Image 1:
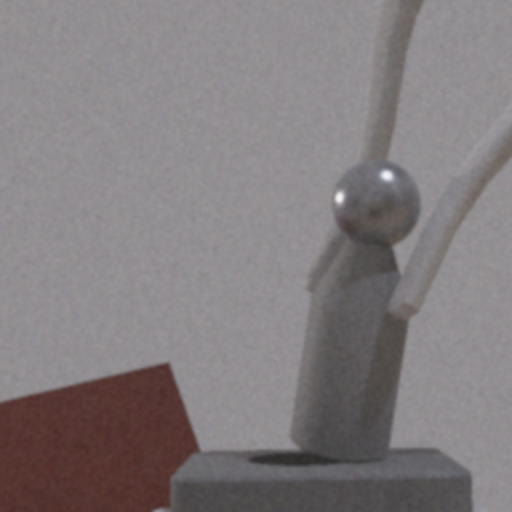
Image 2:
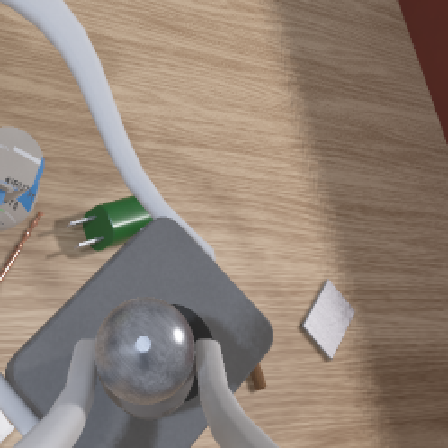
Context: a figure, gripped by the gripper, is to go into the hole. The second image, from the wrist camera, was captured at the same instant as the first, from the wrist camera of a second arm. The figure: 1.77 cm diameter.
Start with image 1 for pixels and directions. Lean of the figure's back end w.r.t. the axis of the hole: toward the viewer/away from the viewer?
Toward

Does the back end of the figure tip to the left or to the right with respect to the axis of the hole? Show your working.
Leading end at (338, 444)
50 mm back along its center line: (382, 164)
If it were straight, that would be at (335, 167)
The difference has a component of 44.6 px to the right
At about 5.48 px/mm, that's 44.6 / 5.48 = 8.1 mm
Its back end leans asin(8.1 / 50) = 9° that way, so its leading end points to the left
Answer: Right

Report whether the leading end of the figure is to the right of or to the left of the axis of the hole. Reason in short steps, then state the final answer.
Leading end at (338, 444), hole at (303, 458)
Gap along the axis ≈ 2.3 mm
Pushed straight in, it lands at (338, 458)
Its miss has a component of 34.9 px to the right
Scale that way ≈ 5.68 px/mm
Offset = 34.9 / 5.68 = 6.1 mm
Answer: Right

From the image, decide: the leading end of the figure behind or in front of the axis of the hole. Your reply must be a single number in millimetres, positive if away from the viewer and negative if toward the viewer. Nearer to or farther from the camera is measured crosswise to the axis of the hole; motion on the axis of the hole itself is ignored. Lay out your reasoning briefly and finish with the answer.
Image 1: leading end at (338, 444), hole at (303, 458)
Image 2: leading end at (149, 372), hole at (169, 353)
Let g be the gap along the axis, d the offset away from image 1's camera, and s the offset to the right in image 1
s ≈ 6.1 mm
In image 1 it looks 2.2 mm out along the axis: 0.99 g + 0.12 d = 2.2
In image 2 it looks 2.7 mm across the axis (down is positive): 0.85 d + 0.53 s = 2.7
Solving: g = 2.3 mm, d = -0.6 mm
Answer: -0.6

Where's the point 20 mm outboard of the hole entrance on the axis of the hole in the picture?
(303, 342)

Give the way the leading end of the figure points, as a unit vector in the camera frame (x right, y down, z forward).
[-0.15, 0.99, 0.00]

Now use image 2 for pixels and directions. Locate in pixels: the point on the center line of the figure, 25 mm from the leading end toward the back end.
(147, 360)

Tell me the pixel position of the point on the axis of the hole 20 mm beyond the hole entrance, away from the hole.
(197, 347)

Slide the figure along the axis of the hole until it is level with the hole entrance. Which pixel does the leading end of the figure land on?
(146, 372)

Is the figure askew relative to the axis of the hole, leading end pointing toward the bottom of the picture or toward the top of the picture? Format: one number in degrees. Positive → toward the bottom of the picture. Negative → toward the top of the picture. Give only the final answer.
+2

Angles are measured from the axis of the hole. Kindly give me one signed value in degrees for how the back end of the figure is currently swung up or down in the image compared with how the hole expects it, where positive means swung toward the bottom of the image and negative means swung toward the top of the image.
-2°
